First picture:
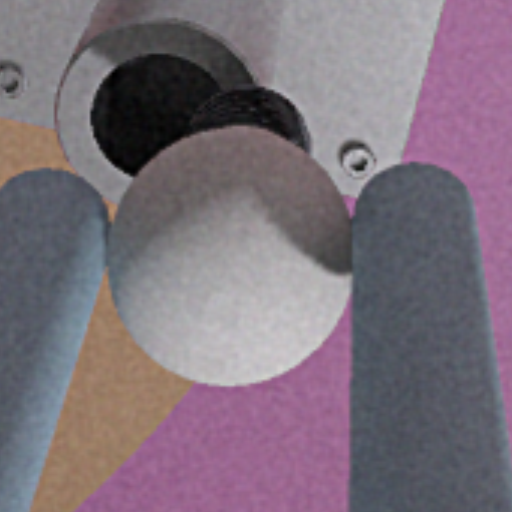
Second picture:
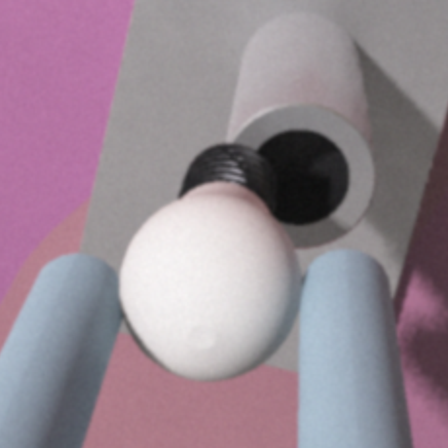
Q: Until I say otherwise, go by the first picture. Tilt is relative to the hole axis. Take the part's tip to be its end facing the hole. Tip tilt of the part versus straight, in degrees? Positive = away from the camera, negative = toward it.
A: +4°
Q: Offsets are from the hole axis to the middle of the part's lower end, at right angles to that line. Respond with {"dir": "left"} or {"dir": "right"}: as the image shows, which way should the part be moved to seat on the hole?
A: {"dir": "left"}
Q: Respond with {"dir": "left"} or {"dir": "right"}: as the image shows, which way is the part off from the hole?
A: {"dir": "right"}
